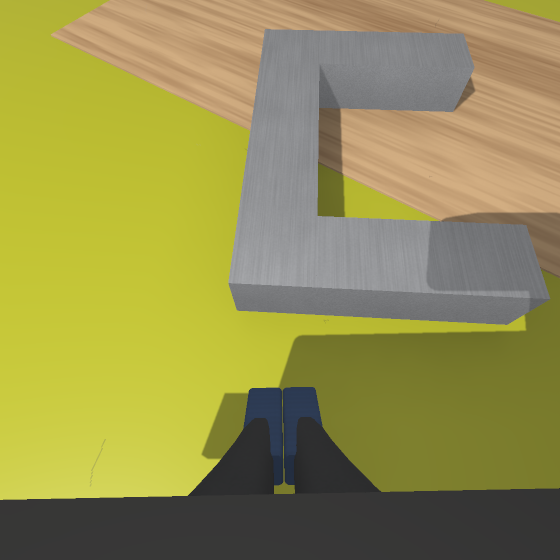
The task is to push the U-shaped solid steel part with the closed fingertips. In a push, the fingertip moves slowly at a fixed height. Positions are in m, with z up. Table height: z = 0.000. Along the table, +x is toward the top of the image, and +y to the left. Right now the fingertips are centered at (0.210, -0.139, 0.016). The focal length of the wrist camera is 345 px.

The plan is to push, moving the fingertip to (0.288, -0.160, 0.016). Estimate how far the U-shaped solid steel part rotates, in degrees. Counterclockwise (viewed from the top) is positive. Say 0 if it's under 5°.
0

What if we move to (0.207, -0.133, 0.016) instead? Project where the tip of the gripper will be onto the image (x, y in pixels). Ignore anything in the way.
(262, 412)

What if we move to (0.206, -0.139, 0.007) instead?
(282, 417)

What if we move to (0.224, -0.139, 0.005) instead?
(282, 363)

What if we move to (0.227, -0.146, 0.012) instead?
(301, 350)

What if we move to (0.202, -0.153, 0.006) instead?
(326, 430)
